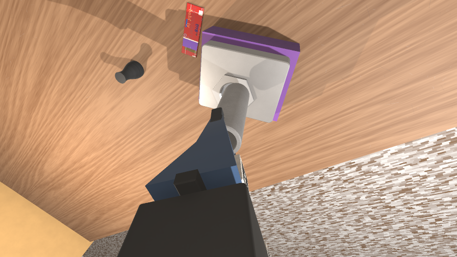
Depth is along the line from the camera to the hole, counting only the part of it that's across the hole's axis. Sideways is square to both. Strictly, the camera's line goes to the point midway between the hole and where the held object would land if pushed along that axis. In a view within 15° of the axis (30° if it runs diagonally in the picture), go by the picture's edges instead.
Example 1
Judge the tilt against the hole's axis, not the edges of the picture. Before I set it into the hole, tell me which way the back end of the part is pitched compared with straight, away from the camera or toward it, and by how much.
Toward the camera by 5°
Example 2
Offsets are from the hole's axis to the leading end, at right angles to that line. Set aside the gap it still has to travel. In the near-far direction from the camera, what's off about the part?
It's too near the camera.
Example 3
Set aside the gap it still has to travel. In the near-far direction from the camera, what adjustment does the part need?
Move it farther from the camera.
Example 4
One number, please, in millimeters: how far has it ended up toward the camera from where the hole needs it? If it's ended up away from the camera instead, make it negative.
+12.5 mm
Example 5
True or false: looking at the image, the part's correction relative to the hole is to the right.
False
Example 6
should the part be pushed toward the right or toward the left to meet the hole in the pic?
toward the left
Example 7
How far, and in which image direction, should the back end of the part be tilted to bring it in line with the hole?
4° to the left
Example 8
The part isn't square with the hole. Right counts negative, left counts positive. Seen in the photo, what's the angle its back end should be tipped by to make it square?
4°
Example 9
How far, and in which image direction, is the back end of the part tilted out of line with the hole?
4° to the right
